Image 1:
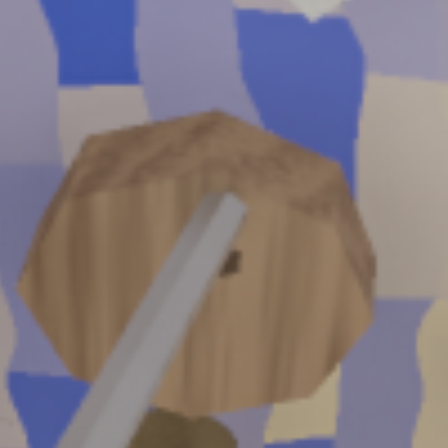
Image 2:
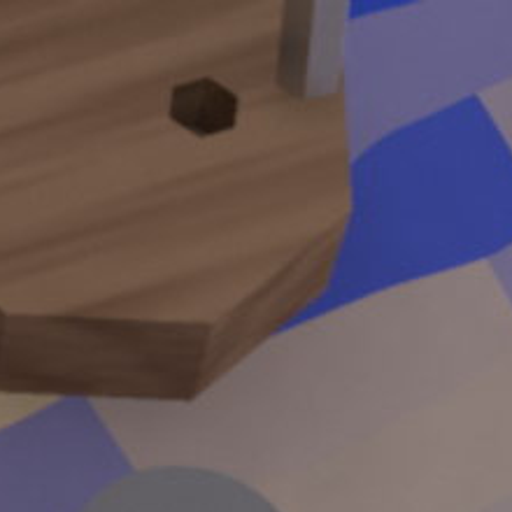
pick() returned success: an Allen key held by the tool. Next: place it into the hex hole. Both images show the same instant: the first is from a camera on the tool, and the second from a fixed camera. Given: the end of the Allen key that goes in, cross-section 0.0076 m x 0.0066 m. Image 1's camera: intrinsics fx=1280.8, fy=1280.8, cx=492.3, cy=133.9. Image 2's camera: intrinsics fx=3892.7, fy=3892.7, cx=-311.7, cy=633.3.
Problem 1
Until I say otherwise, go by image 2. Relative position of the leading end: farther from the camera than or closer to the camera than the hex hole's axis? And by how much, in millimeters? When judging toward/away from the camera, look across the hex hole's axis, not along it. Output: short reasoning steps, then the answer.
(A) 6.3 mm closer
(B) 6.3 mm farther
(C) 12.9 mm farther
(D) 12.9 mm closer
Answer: Image 2: leading end at [308, 80], hex hole at [203, 107]
Image 1: leading end at [226, 207], hex hole at [217, 260]
Let g be the gap along the axis, d the offset away from image 2's camera, and s the offset to the right in image 2
s ≈ 9.9 mm
In image 2 it looks 5.3 mm out along the axis: 0.61 g + 0.79 d - 0.02 s = 5.3
In image 1 it looks -7.8 mm out along the axis: 0.7 g - 0.38 d - 0.6 s = -7.8
Solving: g = 0.8 mm, d = 6.3 mm
Answer: B

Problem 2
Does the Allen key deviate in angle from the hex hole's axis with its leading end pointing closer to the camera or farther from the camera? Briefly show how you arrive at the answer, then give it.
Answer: Leading end at [308, 80]
10 mm back along its center line: [315, 7]
If it were straight, that would be at [324, 22]
The difference has a component of 14.1 px farther from the camera
At about 7.54 px/mm, that's 14.1 / 7.54 = 1.9 mm
Its rear end leans asin(1.9 / 10) = 11° that way, so its leading end points closer to the camera
Answer: closer

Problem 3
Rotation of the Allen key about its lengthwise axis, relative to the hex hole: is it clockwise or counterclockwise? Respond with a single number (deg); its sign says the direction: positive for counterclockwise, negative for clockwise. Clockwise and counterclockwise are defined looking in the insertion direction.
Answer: -4

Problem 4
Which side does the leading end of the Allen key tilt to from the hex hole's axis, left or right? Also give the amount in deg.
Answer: right, 7°
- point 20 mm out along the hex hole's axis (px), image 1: [199, 359]
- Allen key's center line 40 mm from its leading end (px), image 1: [113, 408]
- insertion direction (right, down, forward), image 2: [-0.03, 0.48, 0.88]
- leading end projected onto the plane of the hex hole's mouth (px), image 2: [306, 84]
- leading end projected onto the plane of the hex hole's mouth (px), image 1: [226, 204]
